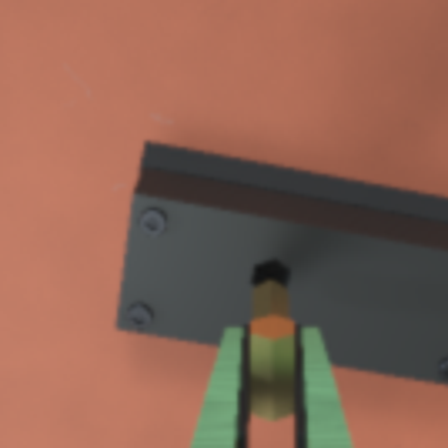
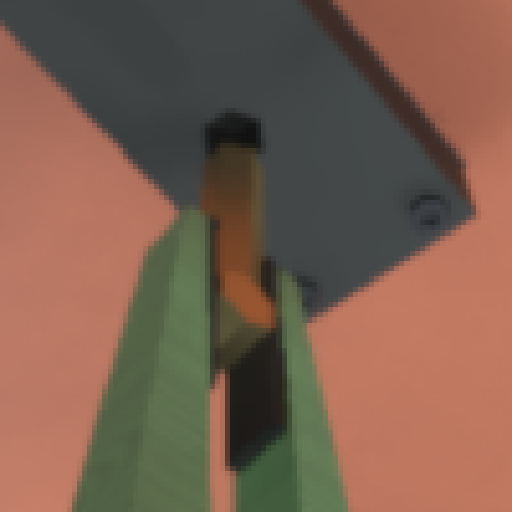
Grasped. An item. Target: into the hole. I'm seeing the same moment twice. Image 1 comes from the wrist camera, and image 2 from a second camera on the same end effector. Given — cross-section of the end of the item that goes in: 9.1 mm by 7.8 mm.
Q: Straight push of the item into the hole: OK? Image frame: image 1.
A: No. Turn the item 11 deg clockwise, as seen from its back end. Then guide it straight in.
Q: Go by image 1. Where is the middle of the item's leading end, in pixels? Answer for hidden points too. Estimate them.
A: [270, 297]
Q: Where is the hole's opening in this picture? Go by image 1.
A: [271, 278]
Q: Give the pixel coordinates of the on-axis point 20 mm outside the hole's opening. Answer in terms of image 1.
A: [270, 321]
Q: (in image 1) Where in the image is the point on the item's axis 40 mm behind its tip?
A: [272, 396]
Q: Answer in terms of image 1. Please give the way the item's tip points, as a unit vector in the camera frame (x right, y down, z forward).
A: [0.00, -0.47, 0.88]
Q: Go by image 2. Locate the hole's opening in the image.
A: [233, 138]
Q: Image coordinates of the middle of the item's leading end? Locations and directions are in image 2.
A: [234, 168]
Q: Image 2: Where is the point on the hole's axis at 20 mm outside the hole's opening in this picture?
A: [233, 206]
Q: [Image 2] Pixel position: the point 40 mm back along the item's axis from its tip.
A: [223, 334]
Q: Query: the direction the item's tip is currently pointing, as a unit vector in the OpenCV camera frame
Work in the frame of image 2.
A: [0.05, -0.52, 0.85]
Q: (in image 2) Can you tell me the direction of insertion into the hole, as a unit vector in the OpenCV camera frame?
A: [0.02, -0.51, 0.86]
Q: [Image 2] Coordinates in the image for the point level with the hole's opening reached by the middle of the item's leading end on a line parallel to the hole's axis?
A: [234, 139]
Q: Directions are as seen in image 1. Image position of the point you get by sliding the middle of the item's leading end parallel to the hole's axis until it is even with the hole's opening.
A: [270, 278]
